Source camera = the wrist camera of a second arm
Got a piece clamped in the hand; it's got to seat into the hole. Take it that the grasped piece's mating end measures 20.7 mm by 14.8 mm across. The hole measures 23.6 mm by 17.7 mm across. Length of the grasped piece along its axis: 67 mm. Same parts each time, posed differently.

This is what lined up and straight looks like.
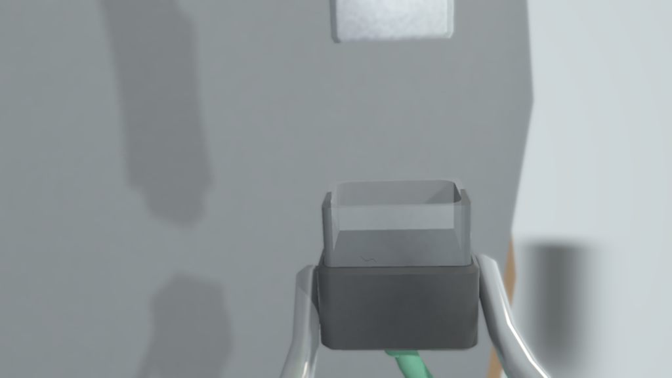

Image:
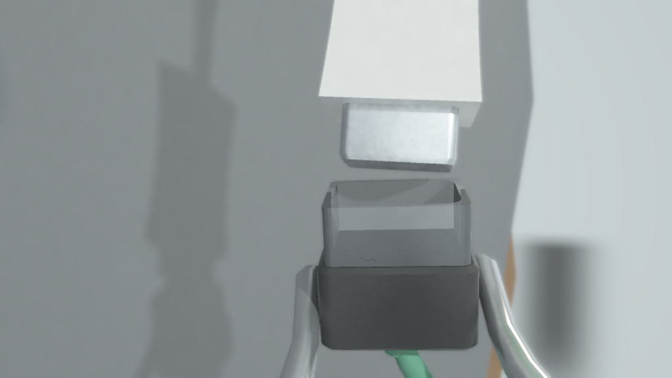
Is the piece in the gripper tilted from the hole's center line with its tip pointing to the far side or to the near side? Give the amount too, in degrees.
19 deg to the near side
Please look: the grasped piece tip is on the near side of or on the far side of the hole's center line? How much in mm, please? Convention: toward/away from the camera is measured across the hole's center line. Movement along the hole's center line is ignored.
1.2 mm to the near side
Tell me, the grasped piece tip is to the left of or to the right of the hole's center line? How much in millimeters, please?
0.6 mm right
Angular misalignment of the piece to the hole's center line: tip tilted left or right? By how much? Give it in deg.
5 deg left
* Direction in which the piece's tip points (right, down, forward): [-0.07, 1.00, -0.07]

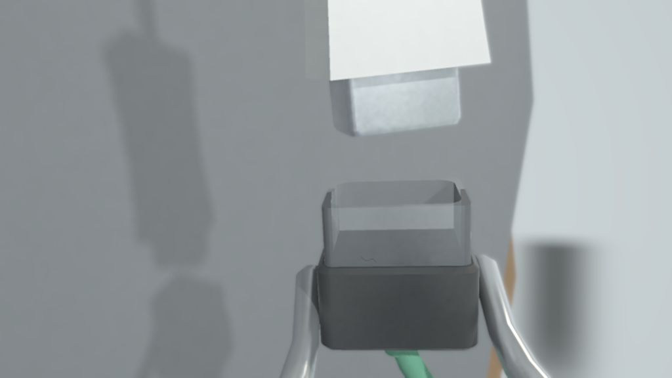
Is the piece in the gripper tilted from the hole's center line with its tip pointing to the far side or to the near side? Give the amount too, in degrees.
1 deg to the near side
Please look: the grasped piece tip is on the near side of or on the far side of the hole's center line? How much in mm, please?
0.9 mm to the near side
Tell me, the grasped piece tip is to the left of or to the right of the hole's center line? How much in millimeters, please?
0.3 mm right
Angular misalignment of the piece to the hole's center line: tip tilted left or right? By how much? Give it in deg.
3 deg right
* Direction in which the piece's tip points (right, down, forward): [0.10, 0.97, 0.22]

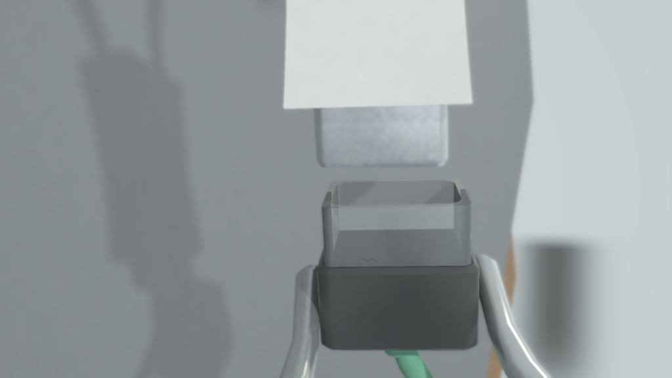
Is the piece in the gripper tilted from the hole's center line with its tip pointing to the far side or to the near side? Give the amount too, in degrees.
0 deg
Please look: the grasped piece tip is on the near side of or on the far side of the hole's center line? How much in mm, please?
12.4 mm to the near side
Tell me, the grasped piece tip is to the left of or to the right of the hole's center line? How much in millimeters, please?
1.8 mm left
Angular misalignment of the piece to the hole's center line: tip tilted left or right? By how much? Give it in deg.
0 deg
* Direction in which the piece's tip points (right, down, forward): [0.05, 0.97, 0.25]

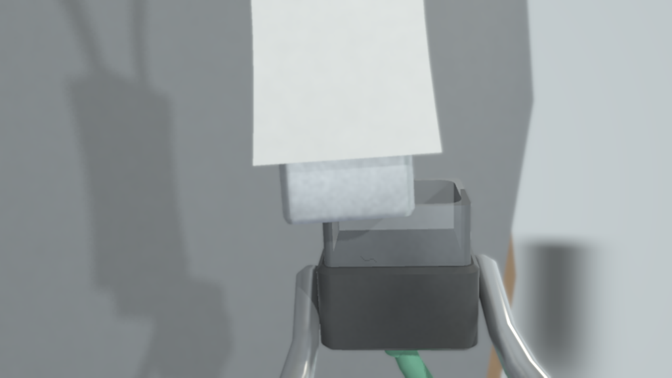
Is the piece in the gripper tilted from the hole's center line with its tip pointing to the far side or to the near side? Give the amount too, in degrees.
5 deg to the near side
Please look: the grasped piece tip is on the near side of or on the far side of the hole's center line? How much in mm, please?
15.5 mm to the near side
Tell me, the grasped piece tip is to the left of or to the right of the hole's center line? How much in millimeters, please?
8.6 mm left
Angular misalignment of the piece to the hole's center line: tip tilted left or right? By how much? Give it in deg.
1 deg right
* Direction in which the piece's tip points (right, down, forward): [0.06, 0.99, 0.16]

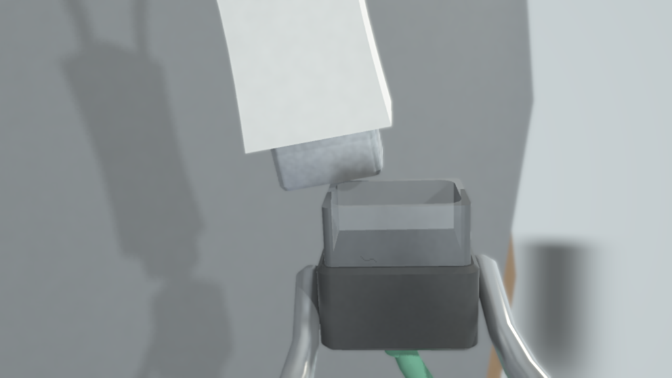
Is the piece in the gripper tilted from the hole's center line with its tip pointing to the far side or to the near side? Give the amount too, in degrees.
4 deg to the far side
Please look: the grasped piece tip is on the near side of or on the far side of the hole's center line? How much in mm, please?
9.0 mm to the far side
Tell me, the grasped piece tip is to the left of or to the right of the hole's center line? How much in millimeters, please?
11.9 mm left
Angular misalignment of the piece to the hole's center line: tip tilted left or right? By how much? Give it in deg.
9 deg right
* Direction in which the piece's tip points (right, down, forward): [0.21, 0.93, 0.30]

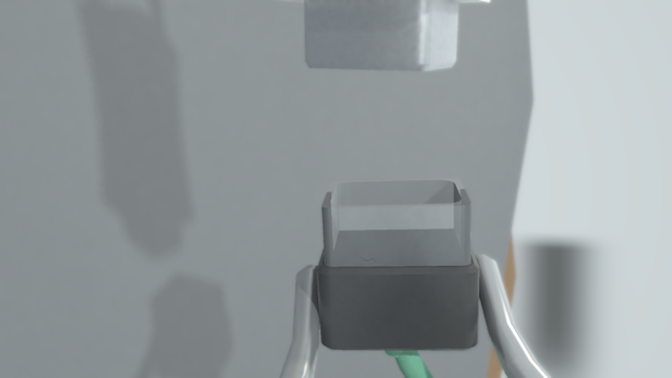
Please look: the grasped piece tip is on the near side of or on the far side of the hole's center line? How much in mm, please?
14.1 mm to the near side
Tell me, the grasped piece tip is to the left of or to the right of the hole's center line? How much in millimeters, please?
1.9 mm left
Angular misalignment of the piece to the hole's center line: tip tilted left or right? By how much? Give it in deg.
3 deg left
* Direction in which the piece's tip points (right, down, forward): [0.00, 0.97, 0.25]

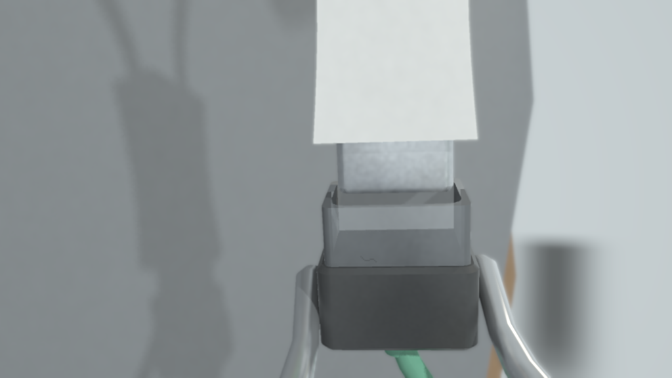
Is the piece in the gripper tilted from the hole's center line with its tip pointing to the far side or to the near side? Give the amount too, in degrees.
0 deg
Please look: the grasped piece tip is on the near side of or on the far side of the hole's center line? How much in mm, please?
0.1 mm to the far side
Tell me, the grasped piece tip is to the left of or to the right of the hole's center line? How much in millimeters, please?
0.0 mm
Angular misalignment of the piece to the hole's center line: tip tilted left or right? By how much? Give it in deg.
0 deg
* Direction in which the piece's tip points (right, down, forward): [0.04, 0.97, 0.24]
